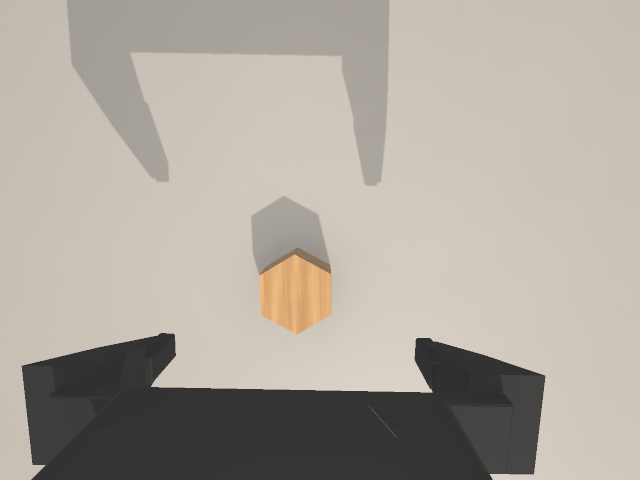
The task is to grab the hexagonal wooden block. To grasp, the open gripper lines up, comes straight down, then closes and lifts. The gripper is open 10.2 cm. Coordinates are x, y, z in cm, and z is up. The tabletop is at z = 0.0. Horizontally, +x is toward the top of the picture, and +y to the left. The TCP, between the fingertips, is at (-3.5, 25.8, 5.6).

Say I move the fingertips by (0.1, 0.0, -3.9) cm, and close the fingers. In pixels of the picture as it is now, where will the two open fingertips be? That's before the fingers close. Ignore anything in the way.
(206, 310) and (396, 314)

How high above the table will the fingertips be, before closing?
1.6 cm

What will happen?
It's held firmly, and lifts cleanly.

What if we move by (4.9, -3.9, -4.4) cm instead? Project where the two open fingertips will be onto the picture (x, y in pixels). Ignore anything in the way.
(278, 221) and (471, 225)

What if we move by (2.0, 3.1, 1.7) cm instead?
(71, 314) and (346, 319)

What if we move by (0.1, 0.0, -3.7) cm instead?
(203, 312) and (396, 315)

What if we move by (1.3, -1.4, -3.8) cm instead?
(229, 289) and (423, 293)

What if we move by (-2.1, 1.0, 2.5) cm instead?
(126, 428) and (403, 434)

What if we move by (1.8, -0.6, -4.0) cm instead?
(214, 280) and (407, 283)

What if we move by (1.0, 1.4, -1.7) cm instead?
(158, 308) and (376, 312)

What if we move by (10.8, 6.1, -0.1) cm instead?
(2, 78) and (265, 83)
